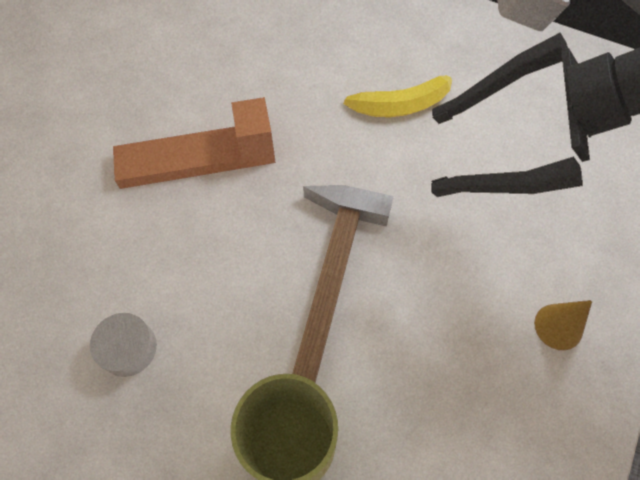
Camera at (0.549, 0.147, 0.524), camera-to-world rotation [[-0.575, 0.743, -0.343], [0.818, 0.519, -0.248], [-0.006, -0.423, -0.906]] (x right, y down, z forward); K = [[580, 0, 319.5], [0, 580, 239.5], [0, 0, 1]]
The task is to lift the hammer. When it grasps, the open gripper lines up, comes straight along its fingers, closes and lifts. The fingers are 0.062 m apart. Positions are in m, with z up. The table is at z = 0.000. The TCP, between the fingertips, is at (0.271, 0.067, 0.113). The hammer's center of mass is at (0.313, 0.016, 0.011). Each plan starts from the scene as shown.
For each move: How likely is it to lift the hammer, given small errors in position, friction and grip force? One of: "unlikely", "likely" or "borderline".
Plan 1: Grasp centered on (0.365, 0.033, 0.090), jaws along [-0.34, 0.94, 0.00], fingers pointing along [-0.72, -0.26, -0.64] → unlikely
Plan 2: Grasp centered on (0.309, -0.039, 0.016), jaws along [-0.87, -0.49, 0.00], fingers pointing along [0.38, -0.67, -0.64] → borderline
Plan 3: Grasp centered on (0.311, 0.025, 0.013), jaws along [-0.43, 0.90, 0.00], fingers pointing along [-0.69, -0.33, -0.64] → likely
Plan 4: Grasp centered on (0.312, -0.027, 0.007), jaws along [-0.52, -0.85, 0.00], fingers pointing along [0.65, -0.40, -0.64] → unlikely
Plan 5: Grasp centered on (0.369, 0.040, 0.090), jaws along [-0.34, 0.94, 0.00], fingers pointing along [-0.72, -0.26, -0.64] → unlikely
